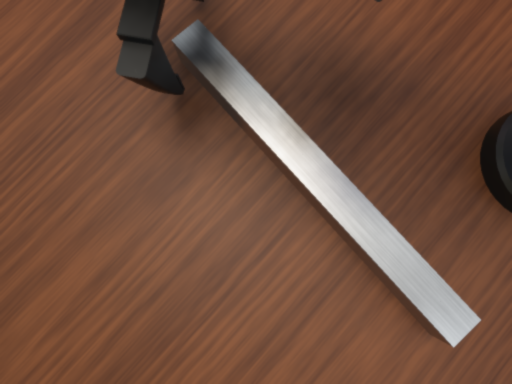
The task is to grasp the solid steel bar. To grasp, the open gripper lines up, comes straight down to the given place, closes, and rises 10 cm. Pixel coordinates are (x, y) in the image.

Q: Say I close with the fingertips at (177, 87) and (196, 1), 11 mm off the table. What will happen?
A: It slips out as the fingers close.
